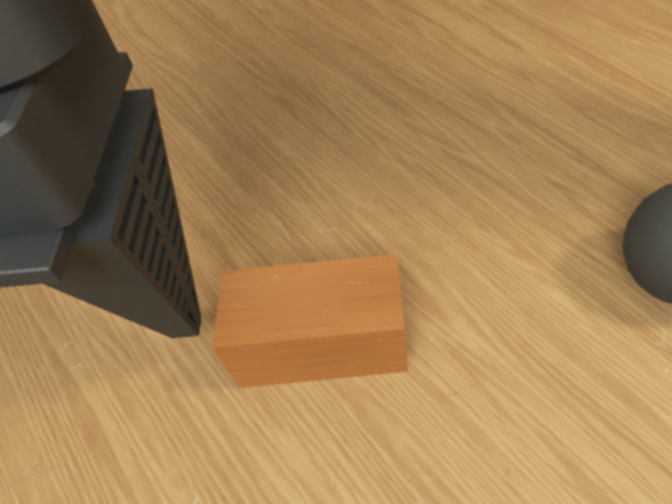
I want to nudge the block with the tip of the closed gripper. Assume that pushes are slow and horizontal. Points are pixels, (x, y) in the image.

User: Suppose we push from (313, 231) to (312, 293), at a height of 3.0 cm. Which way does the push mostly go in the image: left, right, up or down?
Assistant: down

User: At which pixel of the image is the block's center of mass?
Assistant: (317, 322)

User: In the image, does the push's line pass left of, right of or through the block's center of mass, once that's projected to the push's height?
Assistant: Through it

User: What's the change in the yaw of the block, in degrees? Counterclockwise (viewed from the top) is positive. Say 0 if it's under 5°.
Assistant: 0
